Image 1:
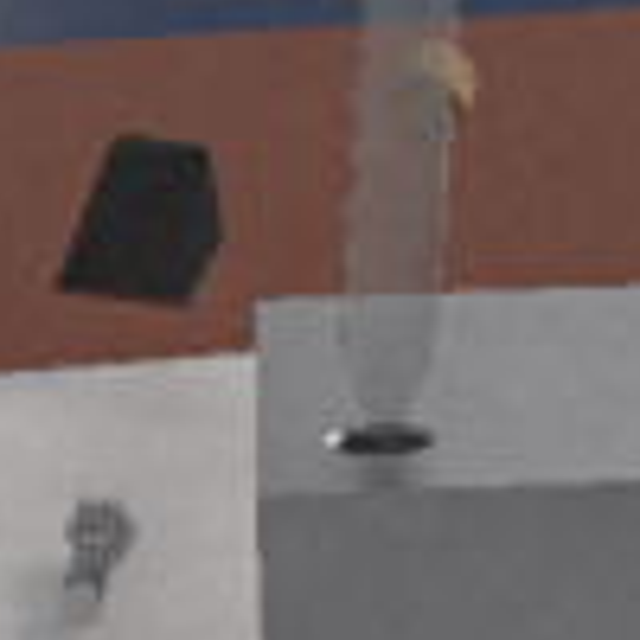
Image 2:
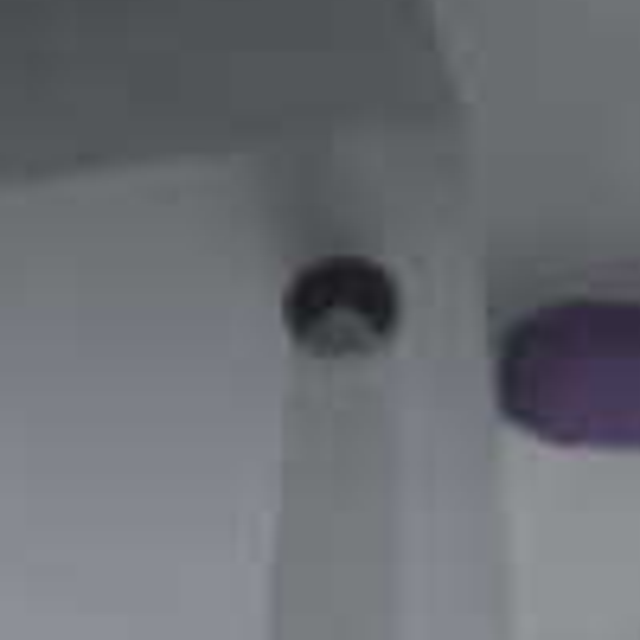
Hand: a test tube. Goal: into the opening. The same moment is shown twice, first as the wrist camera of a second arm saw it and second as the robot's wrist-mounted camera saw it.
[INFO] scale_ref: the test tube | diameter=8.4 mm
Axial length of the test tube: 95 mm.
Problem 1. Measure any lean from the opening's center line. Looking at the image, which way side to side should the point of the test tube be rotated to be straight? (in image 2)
Left
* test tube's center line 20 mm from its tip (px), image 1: [396, 218]
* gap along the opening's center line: 0.2 mm
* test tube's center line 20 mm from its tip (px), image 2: [339, 457]
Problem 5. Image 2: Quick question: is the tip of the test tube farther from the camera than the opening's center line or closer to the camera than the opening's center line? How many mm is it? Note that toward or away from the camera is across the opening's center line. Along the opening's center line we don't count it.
0.7 mm farther
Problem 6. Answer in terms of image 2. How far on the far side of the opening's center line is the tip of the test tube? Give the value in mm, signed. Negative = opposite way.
0.7
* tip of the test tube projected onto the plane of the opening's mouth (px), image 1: [383, 436]
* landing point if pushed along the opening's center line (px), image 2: [343, 317]
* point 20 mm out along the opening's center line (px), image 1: [376, 221]
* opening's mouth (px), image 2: [342, 309]
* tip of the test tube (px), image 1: [383, 434]
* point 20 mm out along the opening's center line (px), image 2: [363, 447]
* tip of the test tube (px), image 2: [343, 319]
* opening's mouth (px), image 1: [383, 439]
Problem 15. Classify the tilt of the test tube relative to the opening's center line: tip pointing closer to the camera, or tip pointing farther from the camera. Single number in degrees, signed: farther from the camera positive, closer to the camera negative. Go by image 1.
1
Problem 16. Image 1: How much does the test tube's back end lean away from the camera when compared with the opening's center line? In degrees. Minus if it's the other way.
-1
